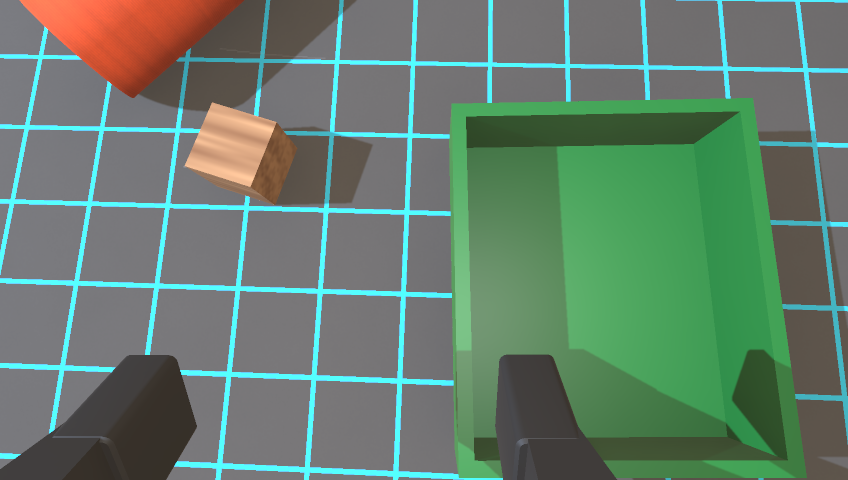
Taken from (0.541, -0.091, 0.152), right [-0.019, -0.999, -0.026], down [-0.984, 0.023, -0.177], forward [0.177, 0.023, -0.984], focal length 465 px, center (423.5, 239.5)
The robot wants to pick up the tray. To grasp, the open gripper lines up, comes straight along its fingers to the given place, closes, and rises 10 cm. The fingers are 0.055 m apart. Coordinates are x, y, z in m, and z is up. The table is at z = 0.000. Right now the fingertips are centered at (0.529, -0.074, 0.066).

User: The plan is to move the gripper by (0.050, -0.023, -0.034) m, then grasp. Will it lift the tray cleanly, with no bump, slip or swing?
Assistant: No

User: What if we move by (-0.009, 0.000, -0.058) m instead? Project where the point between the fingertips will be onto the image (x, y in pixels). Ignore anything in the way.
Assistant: (380, 395)

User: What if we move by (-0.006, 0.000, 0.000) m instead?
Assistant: (341, 428)

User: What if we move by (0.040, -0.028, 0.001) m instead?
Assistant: (489, 173)

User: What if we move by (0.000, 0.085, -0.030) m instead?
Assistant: (23, 380)
